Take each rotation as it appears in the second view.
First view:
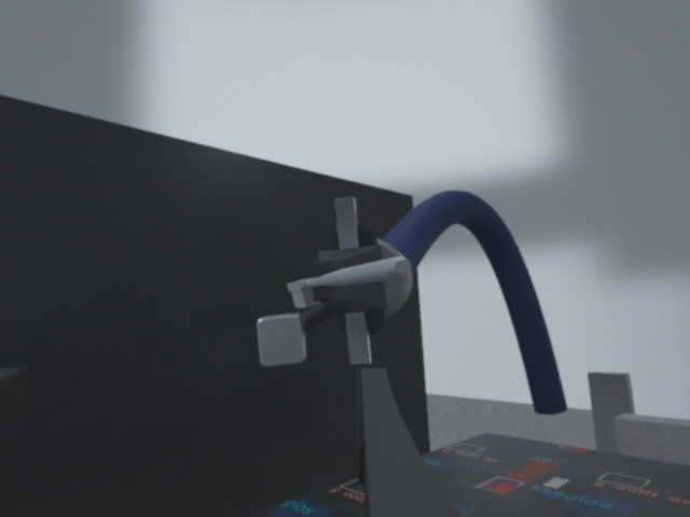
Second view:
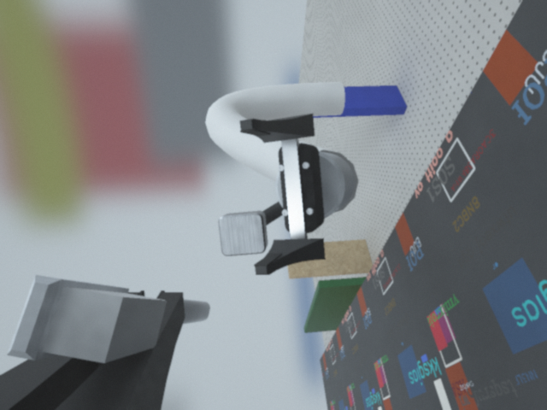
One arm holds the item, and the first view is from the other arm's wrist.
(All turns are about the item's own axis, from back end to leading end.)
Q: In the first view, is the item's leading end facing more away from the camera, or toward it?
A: Toward
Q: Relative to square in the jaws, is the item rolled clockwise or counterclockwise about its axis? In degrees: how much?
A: Clockwise, 9°
